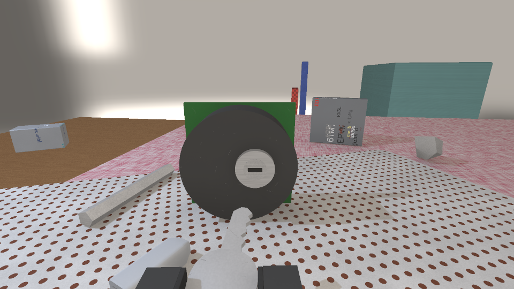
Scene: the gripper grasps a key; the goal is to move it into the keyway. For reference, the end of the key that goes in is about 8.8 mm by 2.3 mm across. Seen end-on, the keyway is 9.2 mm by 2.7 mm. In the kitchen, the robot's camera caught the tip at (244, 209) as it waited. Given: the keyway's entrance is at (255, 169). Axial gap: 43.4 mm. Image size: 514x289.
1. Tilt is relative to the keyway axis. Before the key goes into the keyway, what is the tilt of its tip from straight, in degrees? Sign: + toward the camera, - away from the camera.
+14°
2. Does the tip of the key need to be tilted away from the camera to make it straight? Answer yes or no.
yes
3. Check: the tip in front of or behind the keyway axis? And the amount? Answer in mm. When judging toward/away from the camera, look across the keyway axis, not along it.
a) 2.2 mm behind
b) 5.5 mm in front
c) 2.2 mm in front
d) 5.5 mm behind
a
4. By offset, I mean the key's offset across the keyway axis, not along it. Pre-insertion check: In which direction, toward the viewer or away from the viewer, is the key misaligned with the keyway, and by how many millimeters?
Away from the viewer, 2.2 mm
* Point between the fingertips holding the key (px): (222, 279)
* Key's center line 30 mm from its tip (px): (226, 268)
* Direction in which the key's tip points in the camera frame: [0.17, -0.50, 0.85]
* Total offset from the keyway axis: 5.7 mm
